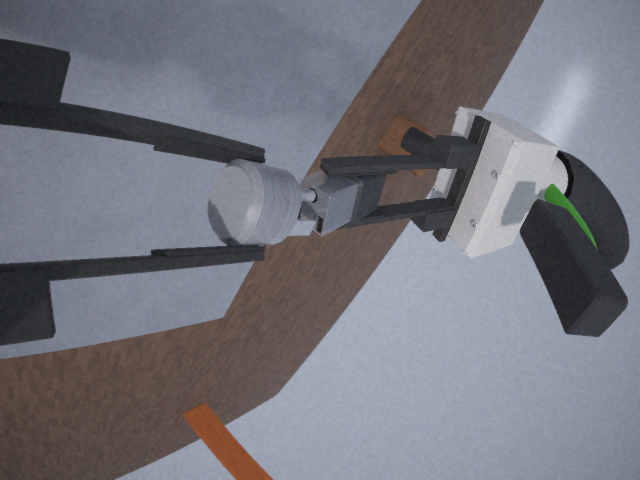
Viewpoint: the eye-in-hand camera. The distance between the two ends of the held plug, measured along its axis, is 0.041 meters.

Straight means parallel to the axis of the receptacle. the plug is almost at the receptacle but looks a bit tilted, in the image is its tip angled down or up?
its tip is angled down.
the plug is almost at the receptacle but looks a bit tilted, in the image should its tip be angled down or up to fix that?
its tip should be angled up.
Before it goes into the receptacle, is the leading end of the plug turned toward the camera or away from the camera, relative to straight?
away
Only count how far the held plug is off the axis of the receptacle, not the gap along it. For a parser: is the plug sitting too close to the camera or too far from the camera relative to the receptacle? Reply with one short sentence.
It is too close to the camera.
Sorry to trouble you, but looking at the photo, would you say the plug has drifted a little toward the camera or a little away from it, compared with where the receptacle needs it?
toward
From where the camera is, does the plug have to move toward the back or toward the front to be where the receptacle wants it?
back
